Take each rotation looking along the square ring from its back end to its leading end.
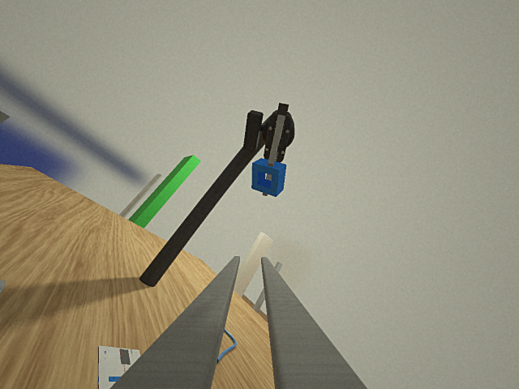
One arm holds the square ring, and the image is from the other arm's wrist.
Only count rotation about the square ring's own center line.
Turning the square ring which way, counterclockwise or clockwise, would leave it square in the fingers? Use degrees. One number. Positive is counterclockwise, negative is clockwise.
7
